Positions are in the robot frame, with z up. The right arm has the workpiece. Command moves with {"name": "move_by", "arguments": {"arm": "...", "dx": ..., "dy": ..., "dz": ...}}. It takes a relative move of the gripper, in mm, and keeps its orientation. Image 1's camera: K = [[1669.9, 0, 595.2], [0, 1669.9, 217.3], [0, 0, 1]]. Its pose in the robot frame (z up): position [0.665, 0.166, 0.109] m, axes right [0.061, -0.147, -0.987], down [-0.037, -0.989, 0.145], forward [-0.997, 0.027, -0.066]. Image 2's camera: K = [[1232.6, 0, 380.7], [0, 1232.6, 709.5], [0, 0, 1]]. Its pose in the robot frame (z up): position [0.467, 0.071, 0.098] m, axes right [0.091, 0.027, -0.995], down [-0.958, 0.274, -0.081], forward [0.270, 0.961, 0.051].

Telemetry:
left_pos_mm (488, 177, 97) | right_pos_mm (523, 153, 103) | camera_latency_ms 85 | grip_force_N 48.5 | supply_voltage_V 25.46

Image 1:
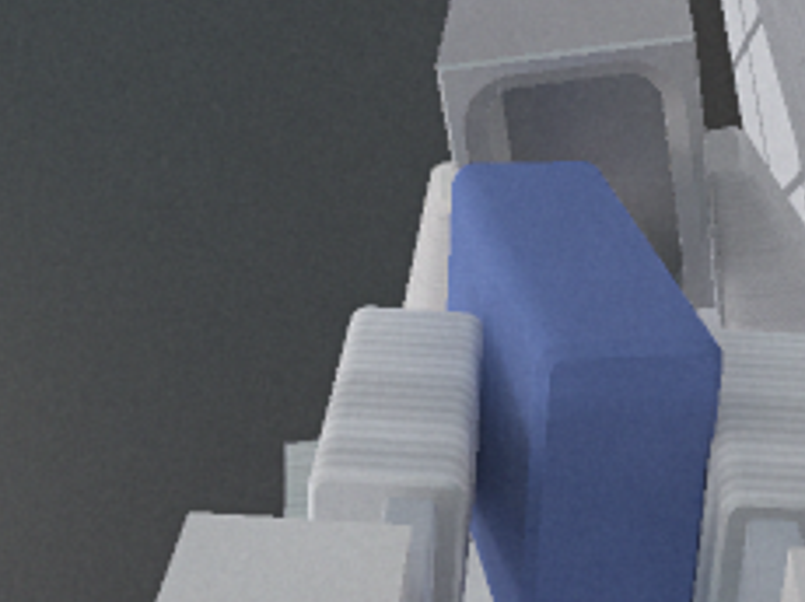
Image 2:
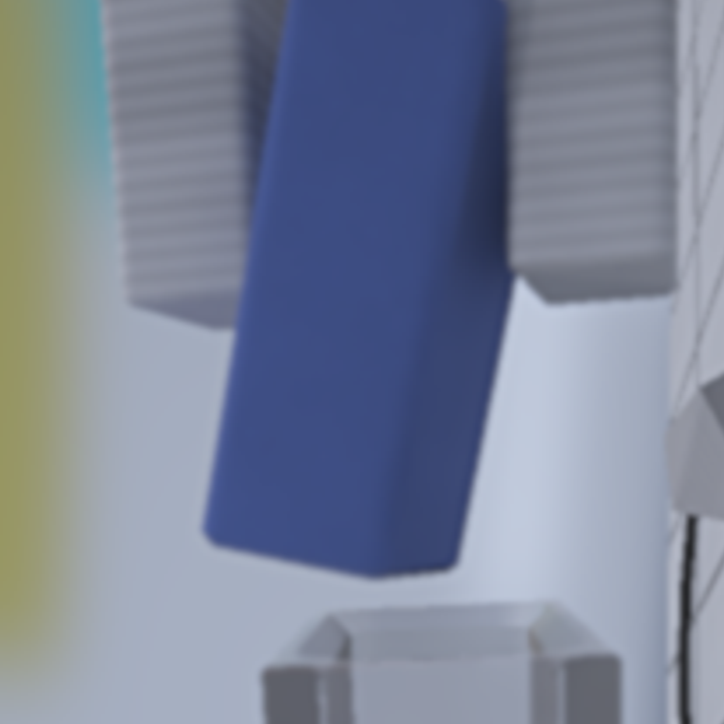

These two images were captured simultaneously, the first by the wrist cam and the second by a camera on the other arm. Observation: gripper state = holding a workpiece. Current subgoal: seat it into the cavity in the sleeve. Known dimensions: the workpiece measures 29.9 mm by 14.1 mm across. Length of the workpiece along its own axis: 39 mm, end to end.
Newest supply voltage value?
25.46 V
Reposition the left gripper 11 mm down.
{"name": "move_by", "arguments": {"arm": "left", "dx": 0, "dy": 0, "dz": -11}}
